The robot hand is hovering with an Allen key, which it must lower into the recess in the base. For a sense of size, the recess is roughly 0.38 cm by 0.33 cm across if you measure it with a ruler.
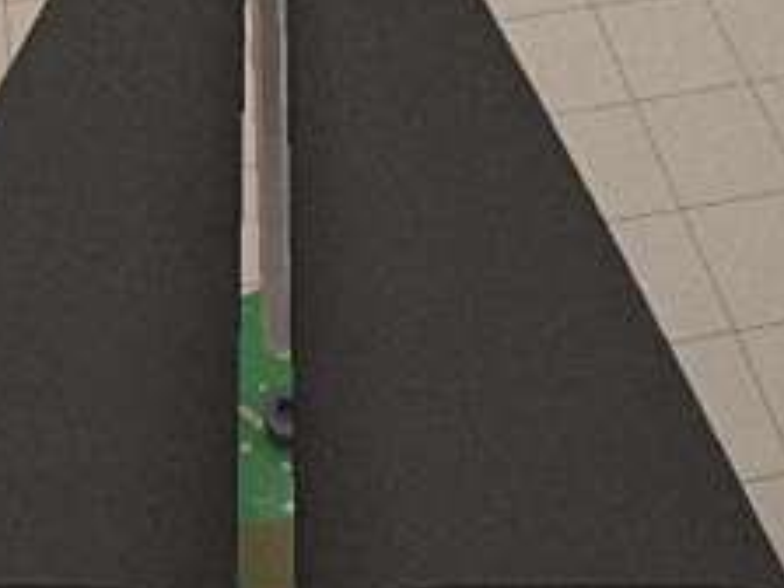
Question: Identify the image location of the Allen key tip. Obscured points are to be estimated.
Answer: (278, 345)
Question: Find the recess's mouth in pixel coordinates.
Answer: (288, 410)
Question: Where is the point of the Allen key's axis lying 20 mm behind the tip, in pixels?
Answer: (274, 212)
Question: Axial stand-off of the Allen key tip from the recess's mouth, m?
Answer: 0.0281 m
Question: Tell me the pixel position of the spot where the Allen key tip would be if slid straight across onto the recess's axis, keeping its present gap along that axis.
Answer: (289, 313)
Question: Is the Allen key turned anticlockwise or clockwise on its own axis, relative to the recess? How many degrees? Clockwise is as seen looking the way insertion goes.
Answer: Can't tell exactly from this view: somewhere between 30 degrees clockwise and 1 degree anticlockwise. A closer look or another angle would help.
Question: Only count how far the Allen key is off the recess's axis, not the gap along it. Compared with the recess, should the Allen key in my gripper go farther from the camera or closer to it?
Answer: It should go farther from the camera.
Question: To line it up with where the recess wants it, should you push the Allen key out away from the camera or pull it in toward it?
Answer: Push out
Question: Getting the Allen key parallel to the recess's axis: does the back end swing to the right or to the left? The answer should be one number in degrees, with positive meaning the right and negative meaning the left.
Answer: +1
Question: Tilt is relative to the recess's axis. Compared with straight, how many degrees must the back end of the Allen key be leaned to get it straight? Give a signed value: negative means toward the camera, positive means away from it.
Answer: -17°
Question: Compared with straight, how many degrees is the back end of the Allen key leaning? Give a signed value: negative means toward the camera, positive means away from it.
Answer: +17°
